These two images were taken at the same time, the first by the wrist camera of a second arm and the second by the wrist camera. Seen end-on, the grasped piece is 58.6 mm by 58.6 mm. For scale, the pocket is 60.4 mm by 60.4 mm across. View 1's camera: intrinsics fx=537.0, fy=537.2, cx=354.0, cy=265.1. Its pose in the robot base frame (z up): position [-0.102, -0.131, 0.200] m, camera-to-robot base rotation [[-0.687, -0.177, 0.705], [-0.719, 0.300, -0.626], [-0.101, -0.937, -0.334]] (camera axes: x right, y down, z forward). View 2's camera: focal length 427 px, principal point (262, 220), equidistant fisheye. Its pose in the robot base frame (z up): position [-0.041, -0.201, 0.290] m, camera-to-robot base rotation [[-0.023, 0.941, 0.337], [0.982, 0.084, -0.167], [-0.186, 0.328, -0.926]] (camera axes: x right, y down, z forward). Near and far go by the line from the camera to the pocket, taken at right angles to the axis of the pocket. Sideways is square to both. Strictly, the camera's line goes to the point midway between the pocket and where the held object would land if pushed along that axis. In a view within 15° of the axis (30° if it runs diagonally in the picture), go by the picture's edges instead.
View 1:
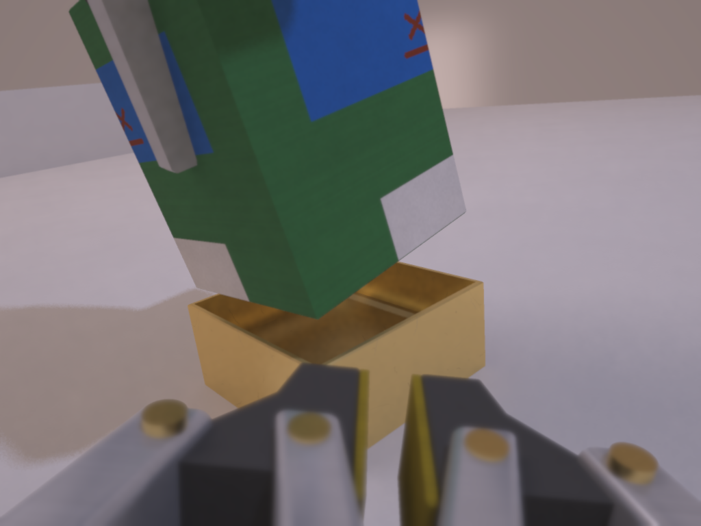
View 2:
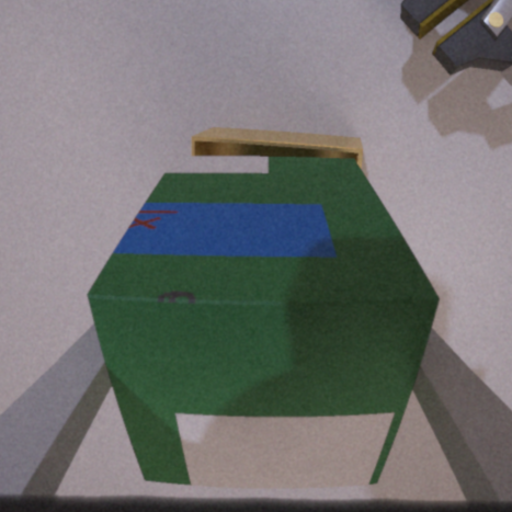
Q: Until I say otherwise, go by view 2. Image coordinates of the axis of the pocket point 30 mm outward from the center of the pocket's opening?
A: (254, 256)
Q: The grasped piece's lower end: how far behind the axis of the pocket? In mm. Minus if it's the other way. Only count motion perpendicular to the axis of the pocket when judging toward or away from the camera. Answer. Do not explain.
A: 0
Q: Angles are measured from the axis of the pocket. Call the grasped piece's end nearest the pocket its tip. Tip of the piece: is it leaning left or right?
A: Left.
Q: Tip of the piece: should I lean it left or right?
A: Right.
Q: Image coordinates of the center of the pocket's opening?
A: (270, 224)
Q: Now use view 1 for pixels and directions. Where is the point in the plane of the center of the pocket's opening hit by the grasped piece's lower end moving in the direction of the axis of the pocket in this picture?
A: (332, 293)
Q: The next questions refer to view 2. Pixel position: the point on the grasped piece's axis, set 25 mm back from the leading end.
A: (263, 274)
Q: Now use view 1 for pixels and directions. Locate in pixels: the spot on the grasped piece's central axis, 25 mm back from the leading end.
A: (299, 170)
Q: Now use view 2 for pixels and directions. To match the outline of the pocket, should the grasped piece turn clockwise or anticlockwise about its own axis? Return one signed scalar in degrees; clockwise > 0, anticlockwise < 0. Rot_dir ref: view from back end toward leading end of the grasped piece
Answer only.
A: 1
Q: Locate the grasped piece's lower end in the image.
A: (264, 236)
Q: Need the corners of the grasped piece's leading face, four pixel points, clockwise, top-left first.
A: (176, 155), (354, 158), (338, 304), (188, 302)
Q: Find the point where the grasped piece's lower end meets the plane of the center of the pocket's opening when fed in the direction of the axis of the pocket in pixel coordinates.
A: (270, 224)
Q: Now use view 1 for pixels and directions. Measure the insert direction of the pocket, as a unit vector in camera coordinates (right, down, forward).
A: [0.10, 0.94, 0.33]
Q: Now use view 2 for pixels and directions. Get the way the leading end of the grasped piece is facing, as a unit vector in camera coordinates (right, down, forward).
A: [0.01, -0.42, 0.91]
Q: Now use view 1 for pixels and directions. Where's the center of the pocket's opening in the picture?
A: (332, 293)
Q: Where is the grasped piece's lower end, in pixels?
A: (327, 251)
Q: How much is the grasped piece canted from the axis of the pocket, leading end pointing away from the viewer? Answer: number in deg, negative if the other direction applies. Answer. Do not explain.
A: 2
